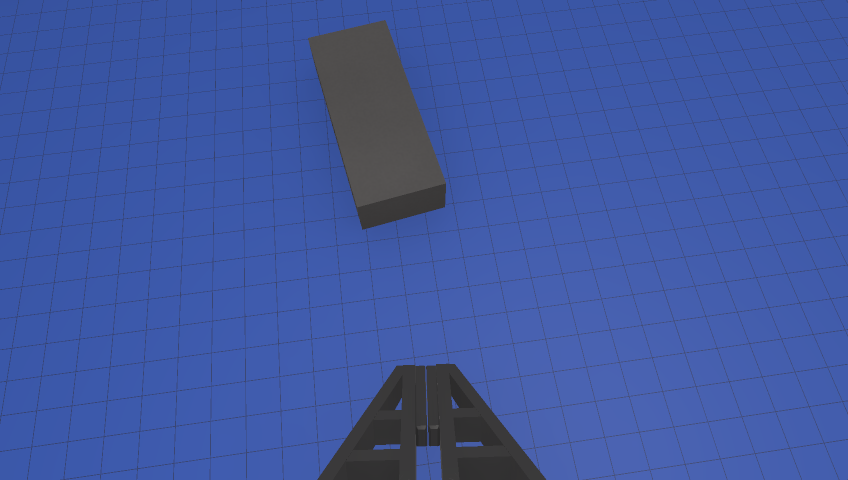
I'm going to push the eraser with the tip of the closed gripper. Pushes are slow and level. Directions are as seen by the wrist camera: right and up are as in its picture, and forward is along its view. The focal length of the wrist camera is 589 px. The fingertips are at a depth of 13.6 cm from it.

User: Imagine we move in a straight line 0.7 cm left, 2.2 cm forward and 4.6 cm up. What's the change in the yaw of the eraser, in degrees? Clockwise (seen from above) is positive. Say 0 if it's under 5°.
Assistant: 0

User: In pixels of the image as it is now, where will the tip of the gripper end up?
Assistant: [400, 183]

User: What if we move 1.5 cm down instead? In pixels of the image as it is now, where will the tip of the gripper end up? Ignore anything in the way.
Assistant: [424, 440]

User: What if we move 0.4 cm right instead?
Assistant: [443, 373]

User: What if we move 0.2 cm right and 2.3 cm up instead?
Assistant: [433, 272]
